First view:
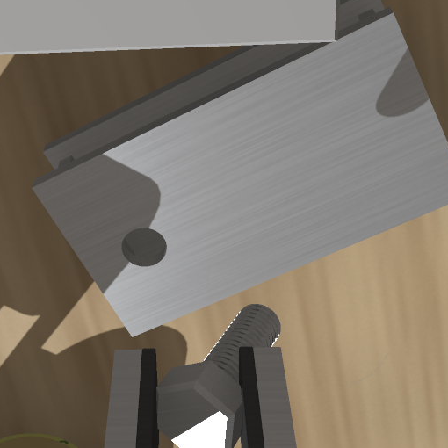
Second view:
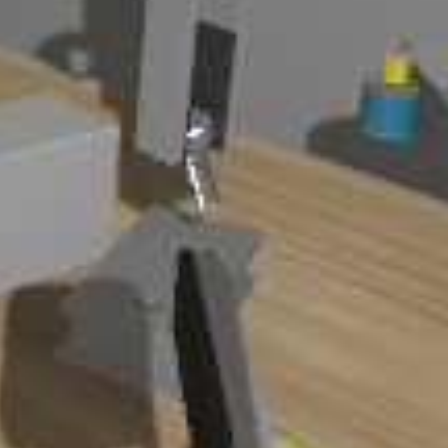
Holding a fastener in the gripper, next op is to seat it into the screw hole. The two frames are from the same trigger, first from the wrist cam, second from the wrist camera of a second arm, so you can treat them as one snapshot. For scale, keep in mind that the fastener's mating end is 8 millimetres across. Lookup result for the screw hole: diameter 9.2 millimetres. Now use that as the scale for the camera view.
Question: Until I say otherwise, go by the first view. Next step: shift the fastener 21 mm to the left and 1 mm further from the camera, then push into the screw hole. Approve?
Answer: No. Swing the fastener's rear end 24 deg to the right and 4 deg further from the camera, pivoting on its tip. Then make that move, and push it straight in.
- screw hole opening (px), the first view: [144, 247]
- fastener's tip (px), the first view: [260, 322]
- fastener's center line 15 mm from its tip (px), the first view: [228, 368]
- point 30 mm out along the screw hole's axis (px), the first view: [137, 337]
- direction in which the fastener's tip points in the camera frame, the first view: [0.44, -0.39, 0.81]
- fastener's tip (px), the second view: [208, 201]
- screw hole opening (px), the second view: [147, 303]
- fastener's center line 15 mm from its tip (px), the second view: [197, 162]
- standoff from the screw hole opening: 27 mm
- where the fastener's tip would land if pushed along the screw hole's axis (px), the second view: [196, 281]
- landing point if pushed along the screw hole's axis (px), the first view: [249, 241]
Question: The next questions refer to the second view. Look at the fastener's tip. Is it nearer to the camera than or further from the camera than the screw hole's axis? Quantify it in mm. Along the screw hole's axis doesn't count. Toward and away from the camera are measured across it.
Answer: 16 mm further
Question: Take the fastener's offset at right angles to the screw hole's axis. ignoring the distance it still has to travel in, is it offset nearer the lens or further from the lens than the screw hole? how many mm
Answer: further from the lens, 16 mm
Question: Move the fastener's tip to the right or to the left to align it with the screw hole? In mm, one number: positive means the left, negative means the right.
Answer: +14
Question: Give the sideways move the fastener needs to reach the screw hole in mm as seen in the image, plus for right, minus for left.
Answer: -14 mm
